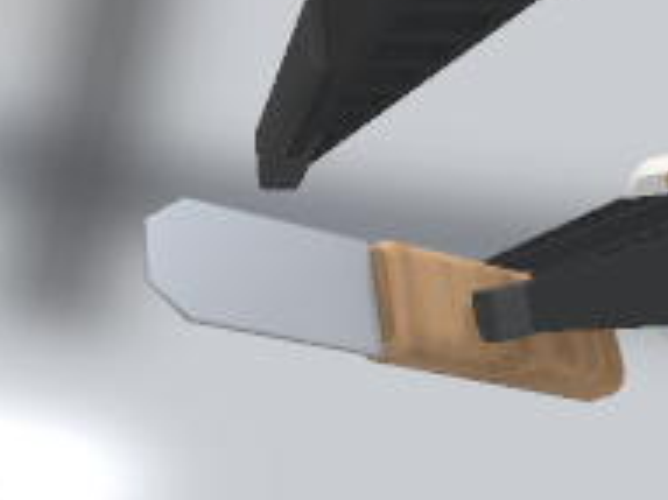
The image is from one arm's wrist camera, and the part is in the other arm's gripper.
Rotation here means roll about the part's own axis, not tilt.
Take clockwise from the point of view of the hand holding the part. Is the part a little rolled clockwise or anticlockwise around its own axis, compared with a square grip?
clockwise
